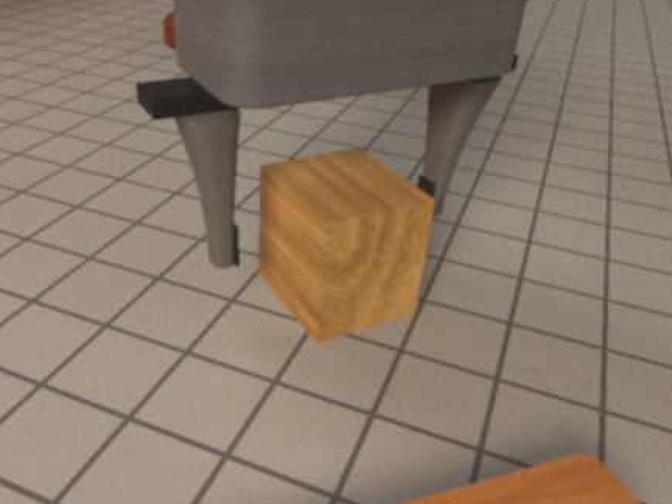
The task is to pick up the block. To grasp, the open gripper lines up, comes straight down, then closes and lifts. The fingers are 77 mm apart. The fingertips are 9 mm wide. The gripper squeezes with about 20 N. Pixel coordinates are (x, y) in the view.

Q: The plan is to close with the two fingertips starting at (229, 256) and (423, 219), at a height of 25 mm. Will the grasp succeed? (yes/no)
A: yes
